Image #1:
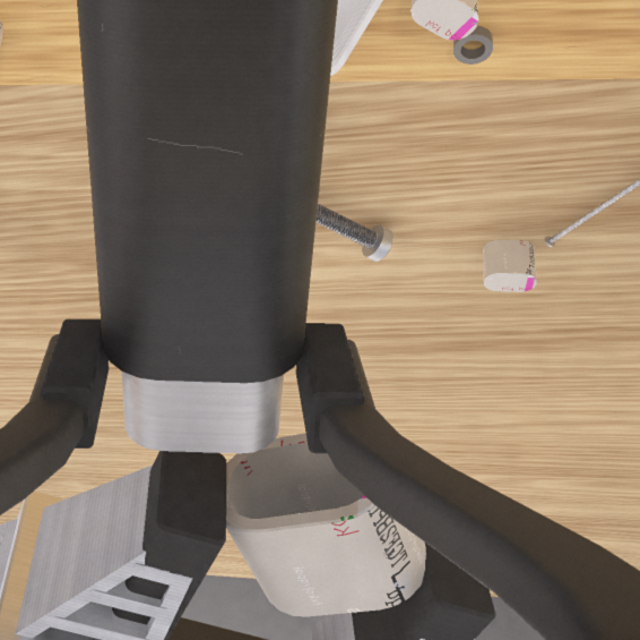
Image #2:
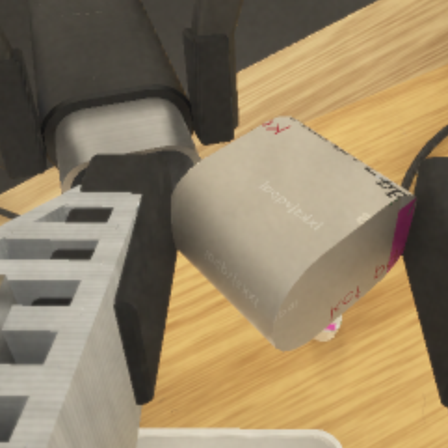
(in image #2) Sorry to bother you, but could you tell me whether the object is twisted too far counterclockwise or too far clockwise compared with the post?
Counterclockwise

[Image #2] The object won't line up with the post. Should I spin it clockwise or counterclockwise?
Spin it 5° clockwise.

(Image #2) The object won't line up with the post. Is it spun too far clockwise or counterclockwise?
It's spun 5° too far counterclockwise.

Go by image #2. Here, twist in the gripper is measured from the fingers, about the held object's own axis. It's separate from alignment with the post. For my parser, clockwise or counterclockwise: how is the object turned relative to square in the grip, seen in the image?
counterclockwise

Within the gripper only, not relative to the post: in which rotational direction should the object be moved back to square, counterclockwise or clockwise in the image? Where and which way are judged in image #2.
Clockwise

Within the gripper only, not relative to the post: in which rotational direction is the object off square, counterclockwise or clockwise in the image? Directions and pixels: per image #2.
Counterclockwise

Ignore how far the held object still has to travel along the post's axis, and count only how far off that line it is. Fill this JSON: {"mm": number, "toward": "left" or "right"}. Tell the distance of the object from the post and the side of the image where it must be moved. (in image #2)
{"mm": 14.7, "toward": "left"}

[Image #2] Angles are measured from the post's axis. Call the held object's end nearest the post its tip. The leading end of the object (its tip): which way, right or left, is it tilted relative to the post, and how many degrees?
Left, 21°

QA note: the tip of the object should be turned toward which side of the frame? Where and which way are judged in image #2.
Right

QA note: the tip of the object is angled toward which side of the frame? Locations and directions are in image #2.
Left

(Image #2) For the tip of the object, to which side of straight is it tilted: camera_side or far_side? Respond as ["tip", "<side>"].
["tip", "camera_side"]
